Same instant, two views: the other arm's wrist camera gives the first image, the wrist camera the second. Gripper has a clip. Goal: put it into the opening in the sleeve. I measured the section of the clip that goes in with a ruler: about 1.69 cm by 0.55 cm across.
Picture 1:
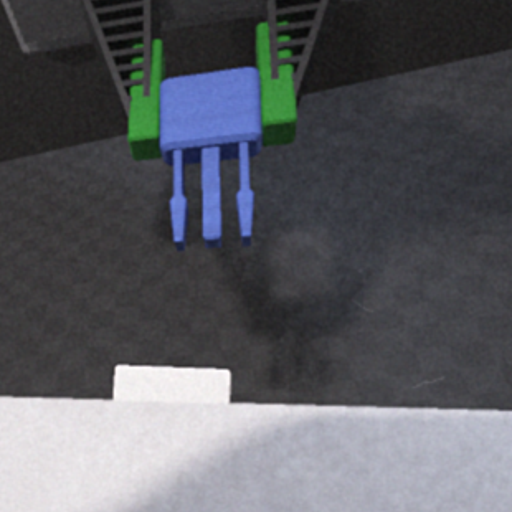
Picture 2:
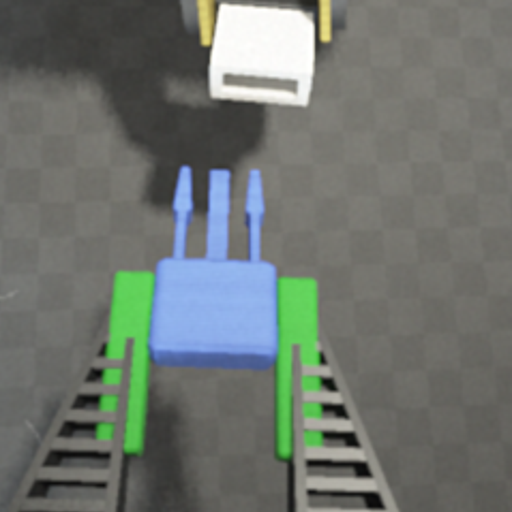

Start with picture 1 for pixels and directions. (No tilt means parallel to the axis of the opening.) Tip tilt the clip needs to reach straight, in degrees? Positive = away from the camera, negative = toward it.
+4°

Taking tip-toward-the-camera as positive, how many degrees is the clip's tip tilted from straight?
4 degrees

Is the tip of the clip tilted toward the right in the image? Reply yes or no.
yes

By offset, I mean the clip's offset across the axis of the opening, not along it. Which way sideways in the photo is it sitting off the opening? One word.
right

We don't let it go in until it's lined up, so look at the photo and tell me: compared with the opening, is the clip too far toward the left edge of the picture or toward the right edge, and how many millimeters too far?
Toward the right edge, 6 mm
